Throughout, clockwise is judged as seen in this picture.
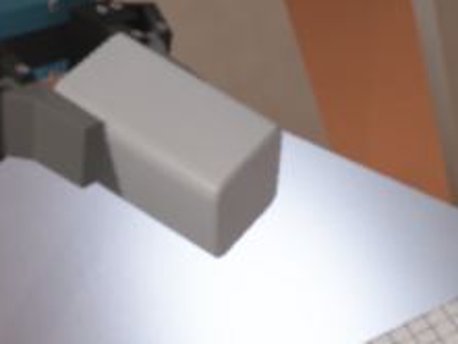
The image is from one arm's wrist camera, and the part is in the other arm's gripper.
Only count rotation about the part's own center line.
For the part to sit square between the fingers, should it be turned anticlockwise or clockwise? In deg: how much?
Clockwise, 19°
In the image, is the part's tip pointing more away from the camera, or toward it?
Toward
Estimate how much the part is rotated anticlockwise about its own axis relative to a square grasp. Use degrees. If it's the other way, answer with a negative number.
19
